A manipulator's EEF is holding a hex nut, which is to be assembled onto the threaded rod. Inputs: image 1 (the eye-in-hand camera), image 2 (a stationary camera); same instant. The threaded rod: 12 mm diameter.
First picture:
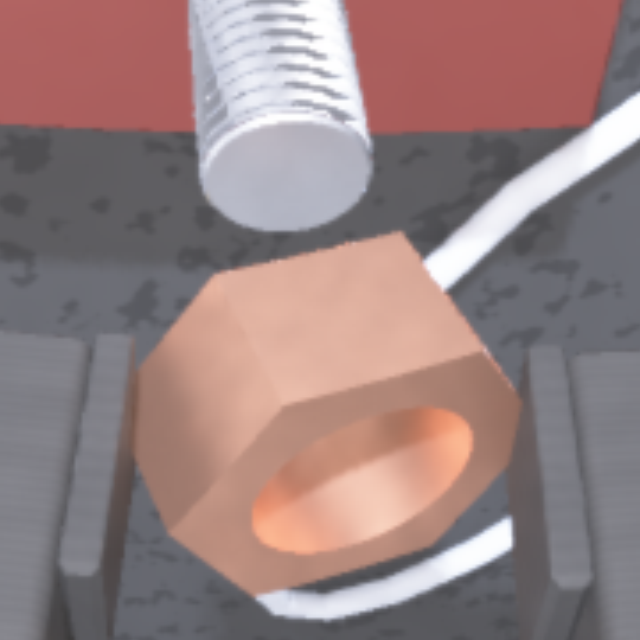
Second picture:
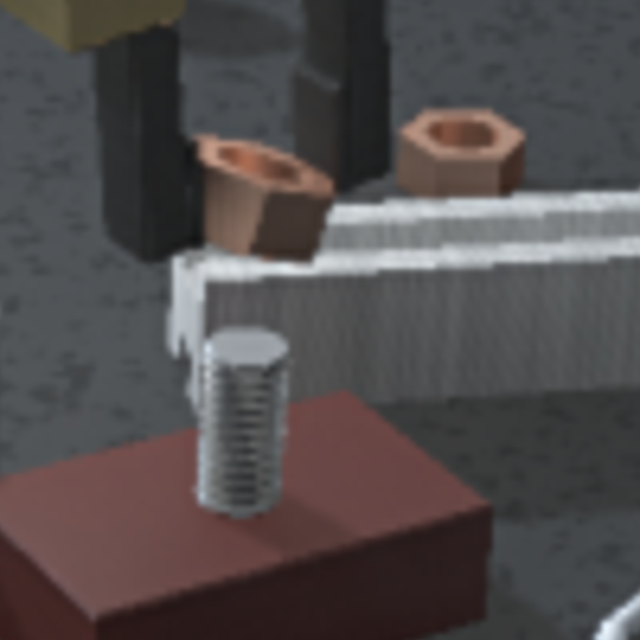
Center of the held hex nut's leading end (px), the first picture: [292, 358]
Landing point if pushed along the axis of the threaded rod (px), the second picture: [236, 346]
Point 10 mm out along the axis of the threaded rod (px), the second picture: [250, 280]

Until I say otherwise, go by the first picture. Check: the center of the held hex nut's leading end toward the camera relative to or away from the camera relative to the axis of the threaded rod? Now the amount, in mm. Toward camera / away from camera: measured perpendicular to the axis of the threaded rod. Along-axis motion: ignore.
1 mm toward

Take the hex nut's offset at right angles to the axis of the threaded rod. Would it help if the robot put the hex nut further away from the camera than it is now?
Yes
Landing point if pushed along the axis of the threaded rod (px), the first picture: [269, 170]
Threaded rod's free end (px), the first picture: [288, 177]
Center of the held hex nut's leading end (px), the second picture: [242, 236]
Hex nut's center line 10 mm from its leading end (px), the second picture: [263, 167]

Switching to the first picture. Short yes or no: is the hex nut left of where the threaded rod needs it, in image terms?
Yes

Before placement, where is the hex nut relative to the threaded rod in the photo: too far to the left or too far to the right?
It's too far to the left.
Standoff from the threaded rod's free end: 17 mm
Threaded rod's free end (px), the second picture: [246, 346]
